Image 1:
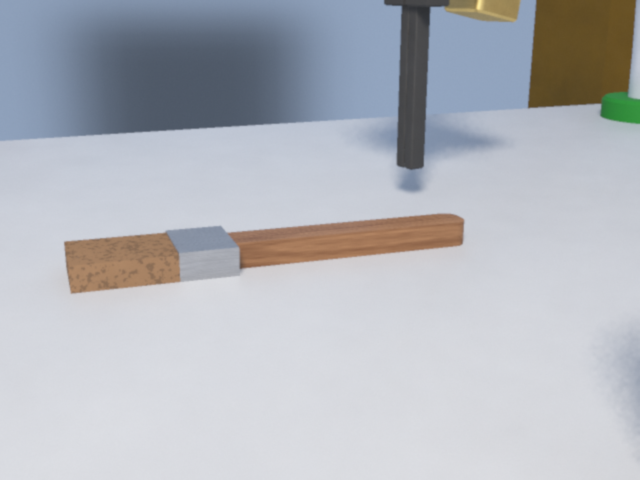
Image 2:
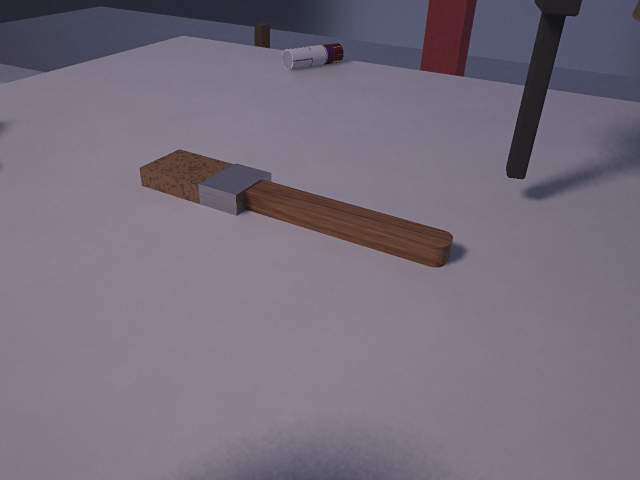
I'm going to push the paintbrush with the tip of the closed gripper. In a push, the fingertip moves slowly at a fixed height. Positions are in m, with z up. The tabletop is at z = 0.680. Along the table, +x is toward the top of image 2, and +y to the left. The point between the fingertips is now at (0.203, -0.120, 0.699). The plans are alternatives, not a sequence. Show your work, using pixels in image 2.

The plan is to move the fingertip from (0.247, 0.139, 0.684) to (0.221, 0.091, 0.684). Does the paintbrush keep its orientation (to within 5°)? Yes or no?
Center of mass: (266, 197)
Path: (104, 152) to (167, 171)
The line of the push goes through the center of mass.
That leaves almost no lever to turn it.
Answer: Yes

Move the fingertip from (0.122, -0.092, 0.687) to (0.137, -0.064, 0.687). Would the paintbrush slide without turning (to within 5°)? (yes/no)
Center of mass: (266, 197)
Path: (501, 265) to (437, 247)
The line of the push goes through the center of mass.
That leaves almost no lever to turn it.
Answer: yes
